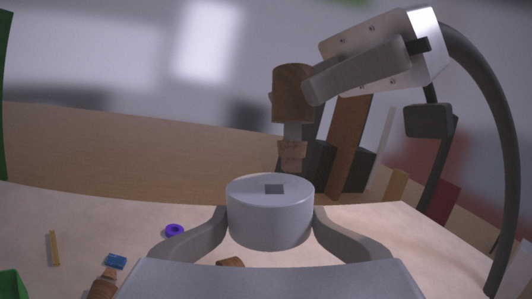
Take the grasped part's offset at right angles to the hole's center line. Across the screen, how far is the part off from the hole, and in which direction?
10.2 mm to the right
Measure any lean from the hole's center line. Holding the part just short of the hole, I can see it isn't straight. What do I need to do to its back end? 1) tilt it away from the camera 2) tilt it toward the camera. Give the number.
2
